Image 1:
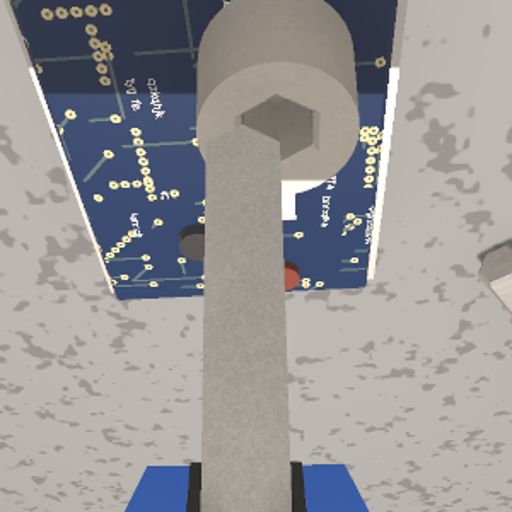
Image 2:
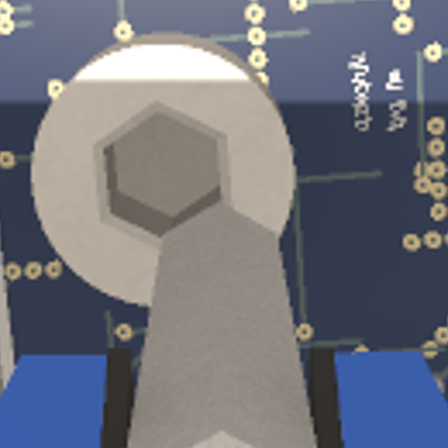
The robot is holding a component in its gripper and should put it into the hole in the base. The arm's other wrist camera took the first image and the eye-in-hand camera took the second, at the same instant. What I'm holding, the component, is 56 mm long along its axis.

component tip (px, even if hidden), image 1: (243, 155)
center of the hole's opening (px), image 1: (277, 135)
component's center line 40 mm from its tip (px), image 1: (245, 459)
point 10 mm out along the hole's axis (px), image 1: (279, 195)
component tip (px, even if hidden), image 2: (220, 264)
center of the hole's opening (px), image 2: (162, 178)
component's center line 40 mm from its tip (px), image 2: (221, 427)
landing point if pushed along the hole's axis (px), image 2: (219, 242)
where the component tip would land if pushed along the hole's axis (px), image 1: (242, 101)
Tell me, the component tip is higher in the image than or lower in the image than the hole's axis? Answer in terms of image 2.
lower
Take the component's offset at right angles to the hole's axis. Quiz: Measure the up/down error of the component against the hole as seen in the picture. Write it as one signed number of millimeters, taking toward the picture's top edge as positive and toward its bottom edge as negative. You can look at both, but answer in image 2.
-5.1 mm
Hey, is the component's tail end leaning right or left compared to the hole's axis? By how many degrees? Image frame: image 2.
0°
